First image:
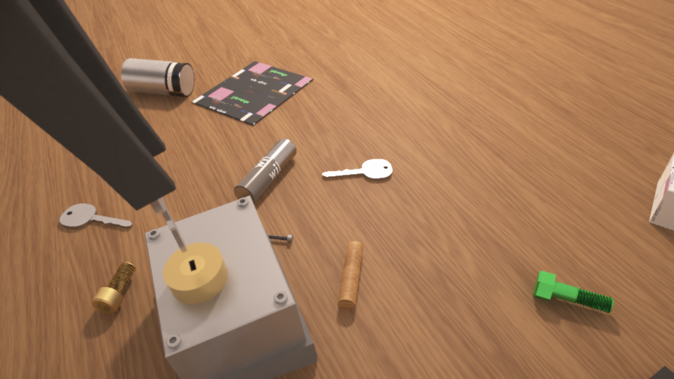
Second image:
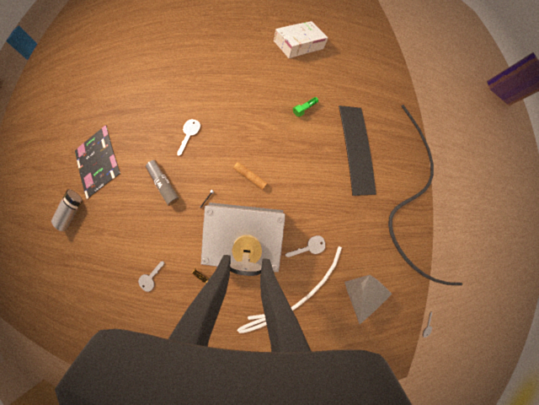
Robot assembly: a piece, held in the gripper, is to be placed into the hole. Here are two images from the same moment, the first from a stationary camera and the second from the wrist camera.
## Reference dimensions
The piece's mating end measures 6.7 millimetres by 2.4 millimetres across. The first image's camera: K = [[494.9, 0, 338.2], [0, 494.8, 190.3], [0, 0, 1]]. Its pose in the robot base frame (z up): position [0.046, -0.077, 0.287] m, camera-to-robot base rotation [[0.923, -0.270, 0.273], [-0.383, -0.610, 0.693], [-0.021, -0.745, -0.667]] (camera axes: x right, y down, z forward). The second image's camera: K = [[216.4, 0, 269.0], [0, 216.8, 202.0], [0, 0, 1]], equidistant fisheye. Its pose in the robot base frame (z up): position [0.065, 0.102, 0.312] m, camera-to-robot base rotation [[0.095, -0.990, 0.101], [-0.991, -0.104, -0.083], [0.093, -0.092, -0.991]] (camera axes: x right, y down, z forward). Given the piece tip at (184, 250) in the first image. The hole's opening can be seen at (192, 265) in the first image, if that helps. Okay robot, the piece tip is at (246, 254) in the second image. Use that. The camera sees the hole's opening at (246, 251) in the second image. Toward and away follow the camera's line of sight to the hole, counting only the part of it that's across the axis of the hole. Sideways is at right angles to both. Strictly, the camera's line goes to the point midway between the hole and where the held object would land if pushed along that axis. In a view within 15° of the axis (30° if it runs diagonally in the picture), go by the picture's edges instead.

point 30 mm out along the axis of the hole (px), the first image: (172, 225)
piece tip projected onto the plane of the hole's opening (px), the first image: (192, 265)

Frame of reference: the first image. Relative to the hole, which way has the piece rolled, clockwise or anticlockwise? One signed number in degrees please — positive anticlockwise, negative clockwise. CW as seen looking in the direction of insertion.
0

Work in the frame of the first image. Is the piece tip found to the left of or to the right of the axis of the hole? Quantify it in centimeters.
0.0 cm
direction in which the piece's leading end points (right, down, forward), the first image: [0.11, 0.71, 0.69]
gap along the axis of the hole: 1.2 cm
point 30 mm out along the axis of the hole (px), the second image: (246, 258)
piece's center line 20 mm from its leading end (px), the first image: (170, 223)
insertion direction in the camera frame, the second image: [-0.08, 0.00, 1.00]
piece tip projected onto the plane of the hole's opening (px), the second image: (246, 251)
